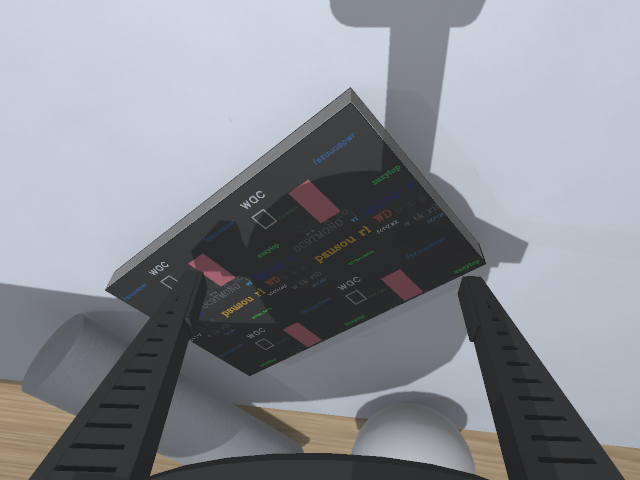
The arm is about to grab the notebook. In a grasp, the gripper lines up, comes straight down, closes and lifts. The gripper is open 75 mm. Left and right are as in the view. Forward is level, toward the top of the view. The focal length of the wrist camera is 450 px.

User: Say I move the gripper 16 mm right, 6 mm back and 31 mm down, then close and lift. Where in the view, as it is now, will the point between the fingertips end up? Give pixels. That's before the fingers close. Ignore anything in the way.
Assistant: (378, 230)

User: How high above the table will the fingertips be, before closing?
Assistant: 14 mm

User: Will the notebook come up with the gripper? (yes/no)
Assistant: no
